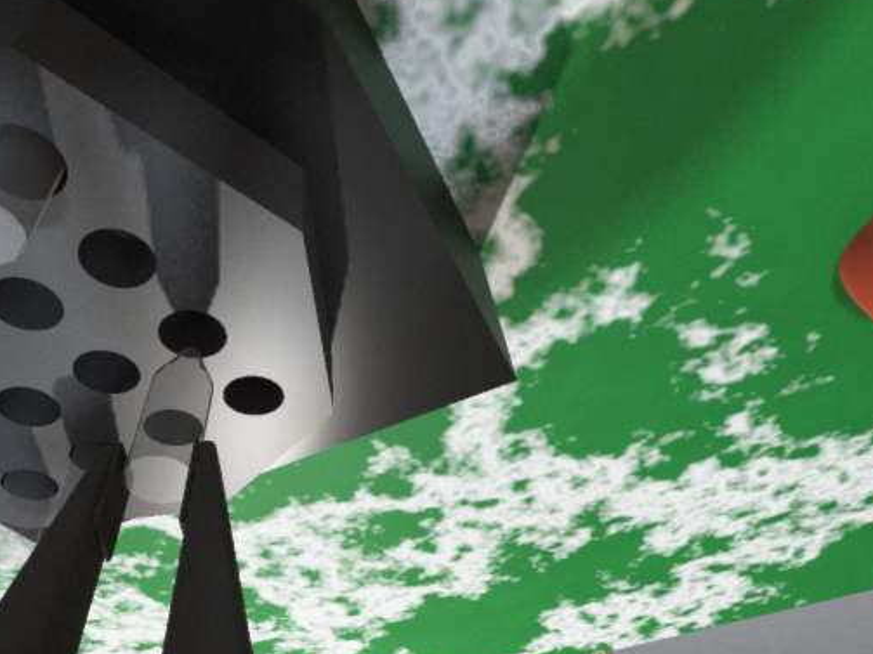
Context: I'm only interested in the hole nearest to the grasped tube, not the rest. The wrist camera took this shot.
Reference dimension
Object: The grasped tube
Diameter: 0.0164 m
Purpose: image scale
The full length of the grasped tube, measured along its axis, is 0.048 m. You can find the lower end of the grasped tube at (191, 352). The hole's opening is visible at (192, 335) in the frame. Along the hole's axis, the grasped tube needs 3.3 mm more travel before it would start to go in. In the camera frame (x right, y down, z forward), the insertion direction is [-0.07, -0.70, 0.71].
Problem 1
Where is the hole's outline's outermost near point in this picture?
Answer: (197, 310)
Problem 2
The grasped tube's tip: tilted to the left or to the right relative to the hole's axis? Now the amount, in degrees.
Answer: 3 deg right
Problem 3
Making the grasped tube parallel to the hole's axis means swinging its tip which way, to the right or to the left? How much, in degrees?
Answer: 3 deg left
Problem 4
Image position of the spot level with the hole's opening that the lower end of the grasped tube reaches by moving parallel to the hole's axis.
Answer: (192, 344)
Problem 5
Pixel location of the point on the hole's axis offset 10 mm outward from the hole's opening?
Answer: (188, 360)
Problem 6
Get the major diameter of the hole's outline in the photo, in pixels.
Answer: 69
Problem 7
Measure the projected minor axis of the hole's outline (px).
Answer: 48
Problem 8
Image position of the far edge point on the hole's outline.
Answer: (188, 357)
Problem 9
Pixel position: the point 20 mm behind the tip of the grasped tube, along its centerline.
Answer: (179, 399)
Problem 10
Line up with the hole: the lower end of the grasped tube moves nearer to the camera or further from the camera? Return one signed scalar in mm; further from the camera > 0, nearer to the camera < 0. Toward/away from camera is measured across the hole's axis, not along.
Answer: -4
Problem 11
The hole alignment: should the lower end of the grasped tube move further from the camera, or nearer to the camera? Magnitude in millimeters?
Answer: 4 mm nearer
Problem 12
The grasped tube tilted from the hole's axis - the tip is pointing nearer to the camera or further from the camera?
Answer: further
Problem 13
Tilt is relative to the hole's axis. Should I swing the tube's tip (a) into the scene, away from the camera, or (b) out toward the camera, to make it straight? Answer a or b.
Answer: b
